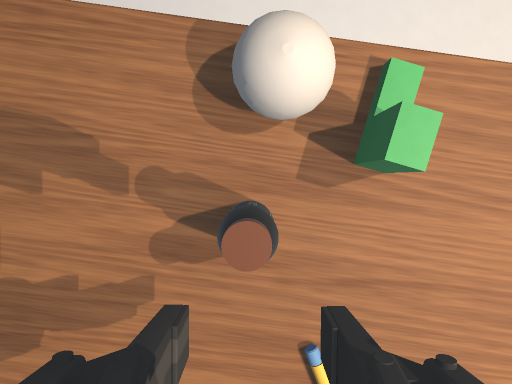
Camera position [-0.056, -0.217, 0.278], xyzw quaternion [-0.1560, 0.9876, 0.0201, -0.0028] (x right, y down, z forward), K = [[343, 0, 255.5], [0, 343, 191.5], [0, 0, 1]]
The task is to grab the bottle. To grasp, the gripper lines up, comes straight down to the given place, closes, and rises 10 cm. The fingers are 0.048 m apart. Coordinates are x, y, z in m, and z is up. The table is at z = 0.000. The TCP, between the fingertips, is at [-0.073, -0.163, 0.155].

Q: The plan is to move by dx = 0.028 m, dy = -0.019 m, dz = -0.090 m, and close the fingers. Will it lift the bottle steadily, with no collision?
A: No
